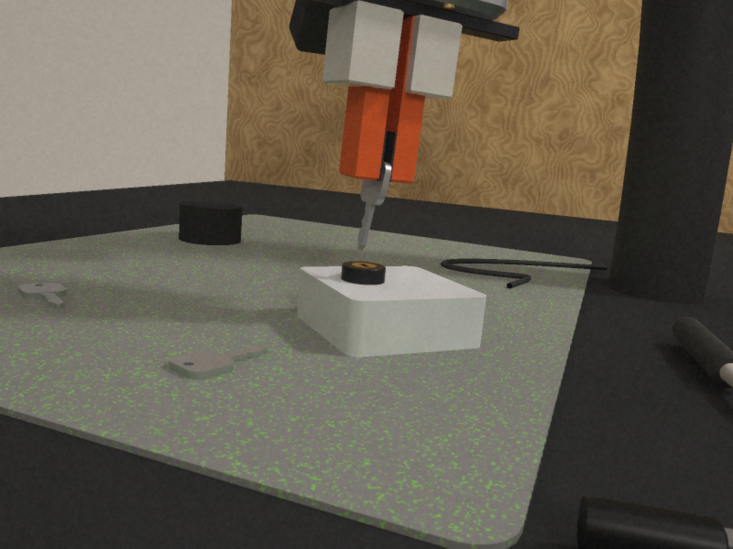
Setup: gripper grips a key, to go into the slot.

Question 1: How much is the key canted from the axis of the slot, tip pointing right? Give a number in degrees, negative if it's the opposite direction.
-8
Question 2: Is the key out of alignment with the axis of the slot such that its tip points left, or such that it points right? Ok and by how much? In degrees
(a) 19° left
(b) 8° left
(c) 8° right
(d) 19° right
b
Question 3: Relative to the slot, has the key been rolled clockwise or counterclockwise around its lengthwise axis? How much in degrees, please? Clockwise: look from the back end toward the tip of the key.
Can't tell exactly from this view: probably between 15° clockwise and 21° counterclockwise. I'd look again from closer, or from another side.
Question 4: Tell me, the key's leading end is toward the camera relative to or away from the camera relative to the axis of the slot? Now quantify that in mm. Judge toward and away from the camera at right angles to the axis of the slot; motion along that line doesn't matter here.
Hard to tell from this view: probably between 7.0 mm toward and 5.0 mm away. I'd look again from closer, or from another side.
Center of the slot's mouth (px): [364, 265]
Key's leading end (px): [359, 250]
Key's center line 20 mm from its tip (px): [369, 209]
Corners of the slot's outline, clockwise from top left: [358, 263], [363, 263], [369, 266], [364, 266]
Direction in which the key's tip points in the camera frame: [-0.23, 0.96, 0.13]
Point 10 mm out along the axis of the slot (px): [365, 245]
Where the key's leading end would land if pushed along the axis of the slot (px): [358, 266]
